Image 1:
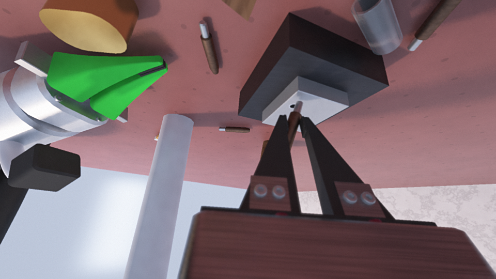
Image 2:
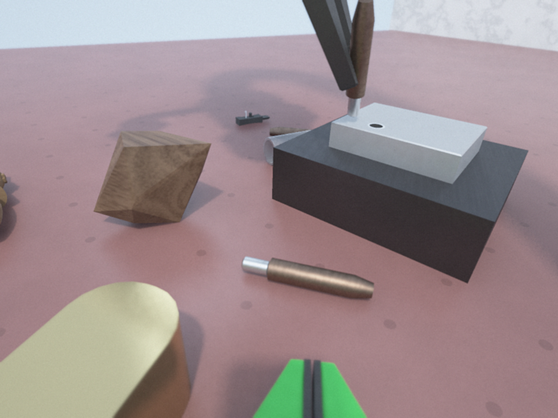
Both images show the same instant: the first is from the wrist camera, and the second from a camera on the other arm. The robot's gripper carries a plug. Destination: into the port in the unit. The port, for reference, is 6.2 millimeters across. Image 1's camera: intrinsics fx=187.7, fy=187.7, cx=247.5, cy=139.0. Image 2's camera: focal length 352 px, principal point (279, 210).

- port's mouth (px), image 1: (293, 106)
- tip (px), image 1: (300, 102)
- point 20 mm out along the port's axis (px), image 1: (294, 129)
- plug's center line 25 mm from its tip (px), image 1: (290, 131)
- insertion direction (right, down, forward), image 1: [0.06, -0.94, 0.35]
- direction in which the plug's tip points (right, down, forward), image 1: [0.37, -0.87, 0.33]
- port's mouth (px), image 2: (376, 125)
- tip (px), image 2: (352, 114)
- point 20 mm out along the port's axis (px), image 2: (384, 81)
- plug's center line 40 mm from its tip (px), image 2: (362, 25)
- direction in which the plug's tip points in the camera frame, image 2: [0.06, 0.65, 0.76]
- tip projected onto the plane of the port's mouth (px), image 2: (351, 121)
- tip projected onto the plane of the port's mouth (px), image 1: (299, 98)
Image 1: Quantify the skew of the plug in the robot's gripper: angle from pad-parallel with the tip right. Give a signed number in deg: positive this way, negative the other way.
18
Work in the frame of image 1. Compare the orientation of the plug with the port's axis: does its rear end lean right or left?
left
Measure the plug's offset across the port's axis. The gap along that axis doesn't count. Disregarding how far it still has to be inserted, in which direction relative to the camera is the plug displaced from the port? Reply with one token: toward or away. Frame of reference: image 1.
toward
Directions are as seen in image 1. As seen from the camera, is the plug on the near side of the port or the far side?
near
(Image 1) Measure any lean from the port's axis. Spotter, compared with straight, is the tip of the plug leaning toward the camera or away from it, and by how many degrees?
Away from the camera, 5°
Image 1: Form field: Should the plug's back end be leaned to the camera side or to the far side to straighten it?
The back end should be leaned 5° to the far side.
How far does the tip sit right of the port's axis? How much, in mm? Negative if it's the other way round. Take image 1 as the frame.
4.7
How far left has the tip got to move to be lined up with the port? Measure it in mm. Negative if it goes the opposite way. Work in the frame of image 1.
4.7
